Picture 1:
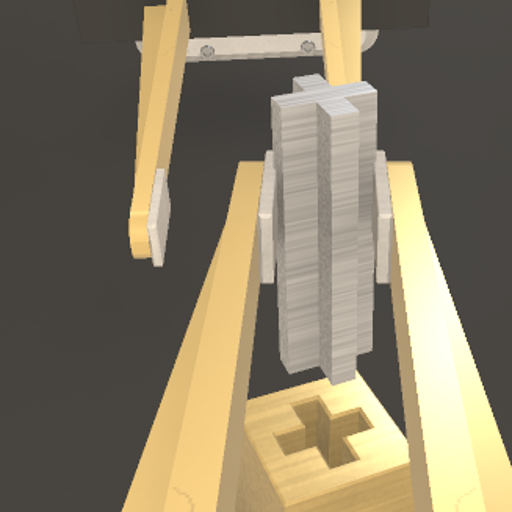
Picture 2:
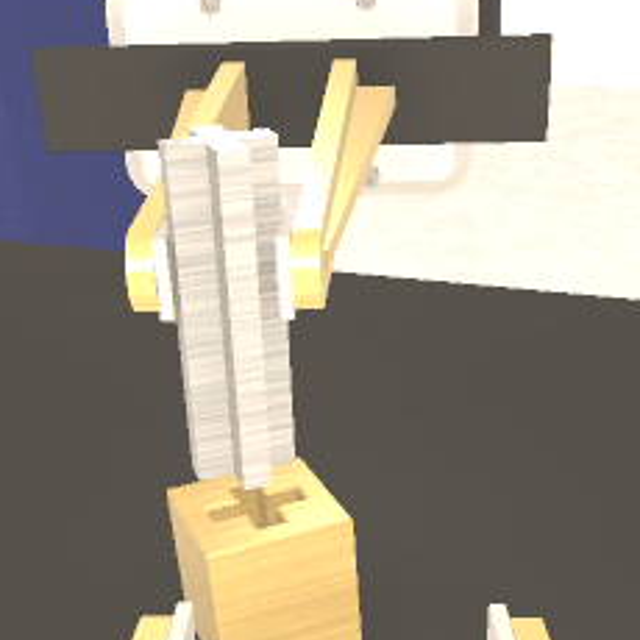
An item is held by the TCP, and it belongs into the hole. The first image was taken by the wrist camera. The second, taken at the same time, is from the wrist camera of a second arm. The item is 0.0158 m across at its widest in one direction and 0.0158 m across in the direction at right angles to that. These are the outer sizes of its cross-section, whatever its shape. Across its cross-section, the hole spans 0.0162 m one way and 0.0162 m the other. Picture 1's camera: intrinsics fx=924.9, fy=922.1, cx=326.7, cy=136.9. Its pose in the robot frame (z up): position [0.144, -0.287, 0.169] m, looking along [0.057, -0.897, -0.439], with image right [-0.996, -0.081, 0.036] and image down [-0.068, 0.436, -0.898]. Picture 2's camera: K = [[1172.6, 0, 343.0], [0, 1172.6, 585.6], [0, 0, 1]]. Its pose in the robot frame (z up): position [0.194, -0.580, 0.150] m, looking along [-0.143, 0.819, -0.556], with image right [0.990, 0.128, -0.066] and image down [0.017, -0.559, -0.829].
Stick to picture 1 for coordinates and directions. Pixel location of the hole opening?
(323, 430)
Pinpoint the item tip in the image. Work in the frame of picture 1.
(326, 354)
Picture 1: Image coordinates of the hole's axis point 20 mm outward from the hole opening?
(328, 339)
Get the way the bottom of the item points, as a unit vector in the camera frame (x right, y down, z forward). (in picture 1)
[0.01, 0.90, 0.44]
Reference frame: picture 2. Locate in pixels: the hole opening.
(256, 503)
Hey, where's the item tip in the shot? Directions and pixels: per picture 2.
(244, 465)
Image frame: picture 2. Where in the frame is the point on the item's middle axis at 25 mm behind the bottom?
(232, 316)
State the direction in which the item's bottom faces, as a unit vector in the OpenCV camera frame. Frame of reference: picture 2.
[0.02, 0.83, 0.56]
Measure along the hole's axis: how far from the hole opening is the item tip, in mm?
11.0 mm
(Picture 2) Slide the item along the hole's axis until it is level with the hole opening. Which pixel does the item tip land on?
(251, 524)
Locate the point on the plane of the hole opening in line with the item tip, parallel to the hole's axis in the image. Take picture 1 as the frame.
(324, 402)
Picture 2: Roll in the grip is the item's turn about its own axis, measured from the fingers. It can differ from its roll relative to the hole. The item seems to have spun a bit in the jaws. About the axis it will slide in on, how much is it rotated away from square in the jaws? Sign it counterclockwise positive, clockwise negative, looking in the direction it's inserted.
23°
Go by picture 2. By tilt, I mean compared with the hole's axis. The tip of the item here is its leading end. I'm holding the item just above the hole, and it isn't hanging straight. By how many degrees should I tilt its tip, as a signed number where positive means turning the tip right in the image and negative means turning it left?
2°
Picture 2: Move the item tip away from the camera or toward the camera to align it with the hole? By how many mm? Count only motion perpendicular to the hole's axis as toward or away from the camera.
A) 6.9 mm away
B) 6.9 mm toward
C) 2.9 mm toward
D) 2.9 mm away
A
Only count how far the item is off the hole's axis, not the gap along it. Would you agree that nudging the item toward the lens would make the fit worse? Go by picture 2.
Yes
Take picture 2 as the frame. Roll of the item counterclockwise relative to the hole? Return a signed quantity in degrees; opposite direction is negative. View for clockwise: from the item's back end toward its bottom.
-2
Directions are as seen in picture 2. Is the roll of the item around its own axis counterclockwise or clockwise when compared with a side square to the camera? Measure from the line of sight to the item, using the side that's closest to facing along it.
Counterclockwise
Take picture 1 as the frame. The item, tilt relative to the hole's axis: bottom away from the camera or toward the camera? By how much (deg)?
0°
